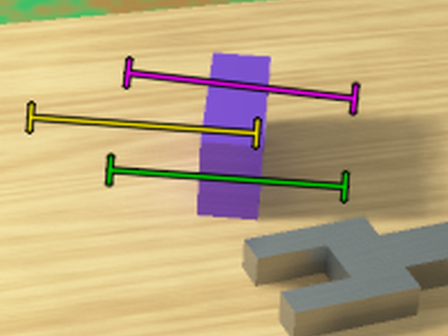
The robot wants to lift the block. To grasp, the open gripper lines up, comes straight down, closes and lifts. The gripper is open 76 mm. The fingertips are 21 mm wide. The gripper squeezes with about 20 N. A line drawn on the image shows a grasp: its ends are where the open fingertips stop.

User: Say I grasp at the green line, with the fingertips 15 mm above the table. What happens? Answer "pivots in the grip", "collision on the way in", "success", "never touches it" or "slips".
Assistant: success
